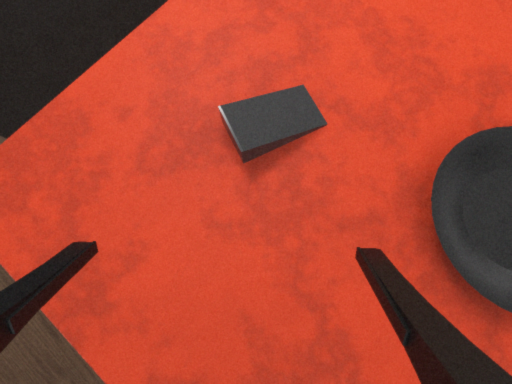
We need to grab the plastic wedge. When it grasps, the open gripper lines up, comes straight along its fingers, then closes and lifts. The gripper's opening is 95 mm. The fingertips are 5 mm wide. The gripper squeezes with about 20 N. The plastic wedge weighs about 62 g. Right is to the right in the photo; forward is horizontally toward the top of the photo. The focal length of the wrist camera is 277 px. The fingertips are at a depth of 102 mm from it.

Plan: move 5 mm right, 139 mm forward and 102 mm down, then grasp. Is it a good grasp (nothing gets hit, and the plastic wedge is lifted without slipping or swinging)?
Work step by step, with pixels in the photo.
Open fingertips: (195, 88) and (307, 89)
Their height above the table: 40 mm
Way in: clear.
Between the pads: nothing. They close 20 mm to the side of it.
Answer: No.
